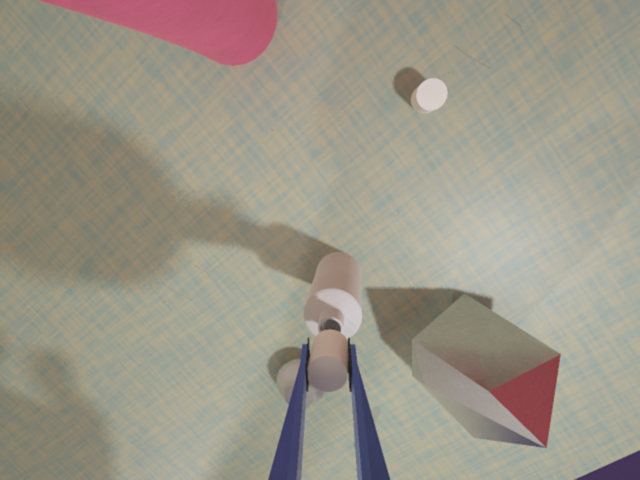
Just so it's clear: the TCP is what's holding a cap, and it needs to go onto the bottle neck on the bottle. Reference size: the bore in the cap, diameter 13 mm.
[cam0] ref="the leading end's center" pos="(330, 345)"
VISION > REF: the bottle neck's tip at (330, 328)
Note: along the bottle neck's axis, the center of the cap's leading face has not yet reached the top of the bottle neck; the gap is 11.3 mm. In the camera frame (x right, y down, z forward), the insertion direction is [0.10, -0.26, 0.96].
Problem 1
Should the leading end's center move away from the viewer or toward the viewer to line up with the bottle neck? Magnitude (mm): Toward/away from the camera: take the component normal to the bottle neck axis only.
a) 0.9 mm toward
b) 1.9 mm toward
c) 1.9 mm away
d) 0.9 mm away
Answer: b
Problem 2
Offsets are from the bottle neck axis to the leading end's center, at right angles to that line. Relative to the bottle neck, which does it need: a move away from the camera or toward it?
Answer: toward
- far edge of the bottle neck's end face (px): (329, 340)
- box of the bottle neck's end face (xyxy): [317, 317, 343, 340]
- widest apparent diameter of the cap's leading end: 36 px
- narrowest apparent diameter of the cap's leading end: 32 px
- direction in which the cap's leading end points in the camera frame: [0.10, -0.26, 0.96]
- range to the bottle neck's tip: 17.6 cm
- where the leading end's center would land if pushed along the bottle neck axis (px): (332, 332)
